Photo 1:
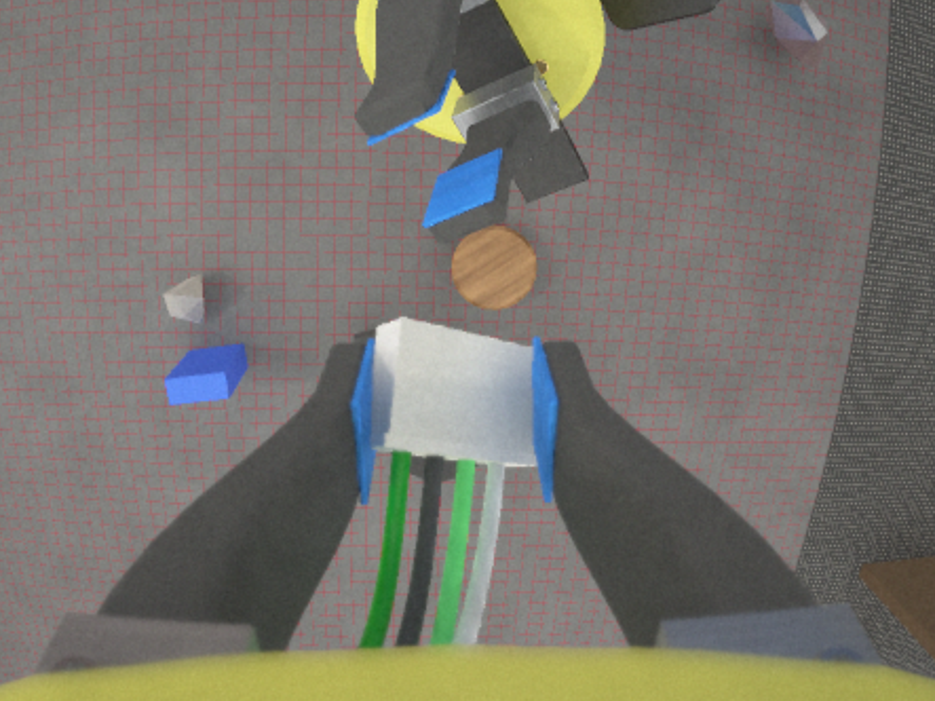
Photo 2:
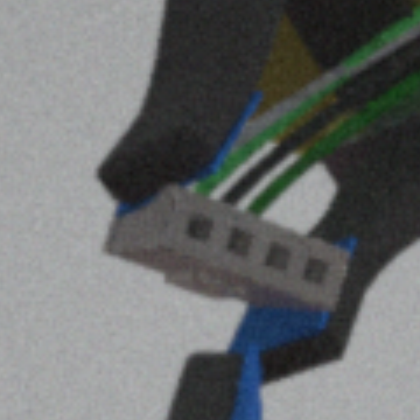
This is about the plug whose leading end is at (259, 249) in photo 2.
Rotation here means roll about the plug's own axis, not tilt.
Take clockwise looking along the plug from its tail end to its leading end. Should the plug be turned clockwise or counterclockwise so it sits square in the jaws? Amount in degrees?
counterclockwise, 32 degrees
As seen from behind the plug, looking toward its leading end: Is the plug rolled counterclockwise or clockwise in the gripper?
clockwise
